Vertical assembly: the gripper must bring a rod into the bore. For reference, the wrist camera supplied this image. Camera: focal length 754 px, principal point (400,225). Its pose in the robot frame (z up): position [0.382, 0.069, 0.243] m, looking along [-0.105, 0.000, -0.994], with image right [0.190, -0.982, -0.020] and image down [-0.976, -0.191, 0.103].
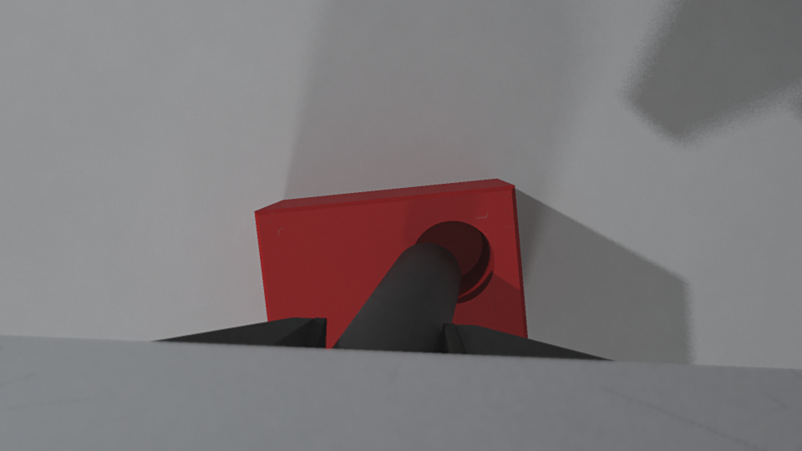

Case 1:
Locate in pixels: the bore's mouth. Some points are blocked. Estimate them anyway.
(452,262)

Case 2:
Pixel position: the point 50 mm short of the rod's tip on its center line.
(400,335)

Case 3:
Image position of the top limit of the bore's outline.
(452,220)

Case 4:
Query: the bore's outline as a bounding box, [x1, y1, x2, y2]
[410, 220, 494, 303]

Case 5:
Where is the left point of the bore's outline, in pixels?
(410,262)

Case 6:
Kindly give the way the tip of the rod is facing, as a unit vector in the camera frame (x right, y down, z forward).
[0.13, -0.14, 0.98]

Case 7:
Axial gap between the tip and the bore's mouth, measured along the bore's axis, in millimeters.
Unclear from nearly end-on: probably 0 to 15 mm. A side view would settle it.

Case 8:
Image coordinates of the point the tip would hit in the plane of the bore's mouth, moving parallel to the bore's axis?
(426,273)

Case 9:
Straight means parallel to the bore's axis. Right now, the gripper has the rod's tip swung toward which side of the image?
Right

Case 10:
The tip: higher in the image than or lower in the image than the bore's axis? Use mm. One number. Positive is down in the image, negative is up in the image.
2.7

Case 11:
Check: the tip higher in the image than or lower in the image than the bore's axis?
lower

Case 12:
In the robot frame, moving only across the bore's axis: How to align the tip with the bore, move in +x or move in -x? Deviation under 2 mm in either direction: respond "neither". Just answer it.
+x

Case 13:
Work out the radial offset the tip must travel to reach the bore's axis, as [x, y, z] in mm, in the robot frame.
[3.9, -5.9, 0.0]

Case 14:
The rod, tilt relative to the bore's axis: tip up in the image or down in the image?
up

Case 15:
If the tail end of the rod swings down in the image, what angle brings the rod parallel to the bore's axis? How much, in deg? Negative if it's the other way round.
-2

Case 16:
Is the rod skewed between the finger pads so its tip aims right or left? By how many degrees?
right, 8°

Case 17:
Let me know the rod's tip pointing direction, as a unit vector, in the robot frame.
[0.06, -0.10, -0.99]

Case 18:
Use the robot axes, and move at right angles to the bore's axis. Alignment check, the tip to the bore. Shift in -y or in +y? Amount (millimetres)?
-y, 5.9 mm
